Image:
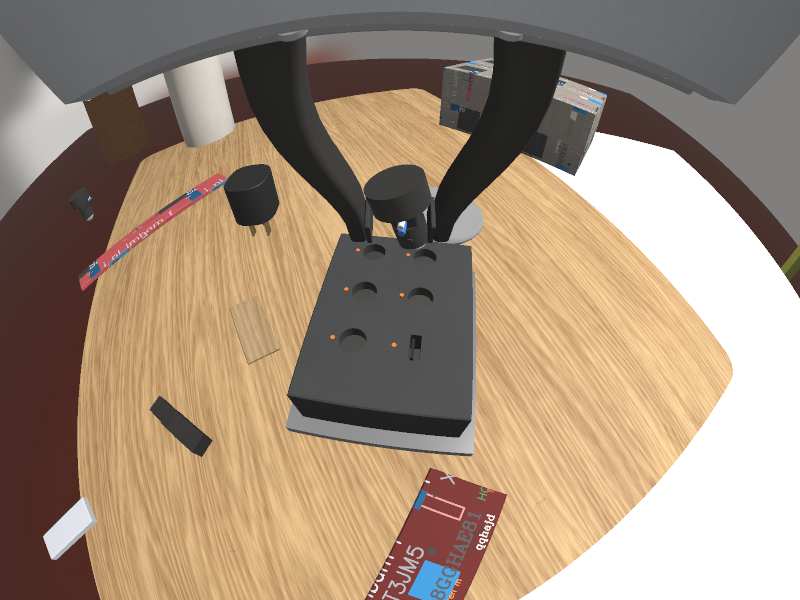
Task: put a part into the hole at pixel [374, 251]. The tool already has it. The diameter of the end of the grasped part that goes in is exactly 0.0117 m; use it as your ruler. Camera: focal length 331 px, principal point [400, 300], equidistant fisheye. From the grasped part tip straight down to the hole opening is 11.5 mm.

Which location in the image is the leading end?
[417, 246]

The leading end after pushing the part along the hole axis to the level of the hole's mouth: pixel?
[415, 262]

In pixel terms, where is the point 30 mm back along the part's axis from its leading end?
[399, 197]

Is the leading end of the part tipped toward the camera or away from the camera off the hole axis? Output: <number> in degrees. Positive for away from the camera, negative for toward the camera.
-1

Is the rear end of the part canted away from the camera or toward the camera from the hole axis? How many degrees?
Away, 1 deg

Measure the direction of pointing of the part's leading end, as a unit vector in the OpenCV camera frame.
[0.29, 0.60, 0.75]

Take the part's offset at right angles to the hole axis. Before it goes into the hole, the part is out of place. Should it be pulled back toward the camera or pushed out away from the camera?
Pushed out

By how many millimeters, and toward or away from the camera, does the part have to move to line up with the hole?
8.0 mm away from the camera.

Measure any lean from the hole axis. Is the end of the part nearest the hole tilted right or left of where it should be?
right

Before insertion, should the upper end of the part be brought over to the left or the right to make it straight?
right

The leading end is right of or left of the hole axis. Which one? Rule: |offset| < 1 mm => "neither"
Right

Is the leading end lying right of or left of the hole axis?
Right

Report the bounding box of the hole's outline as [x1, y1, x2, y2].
[362, 244, 385, 259]

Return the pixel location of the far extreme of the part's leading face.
[416, 242]

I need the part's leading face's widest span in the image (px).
13 px

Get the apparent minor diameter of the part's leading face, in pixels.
9 px
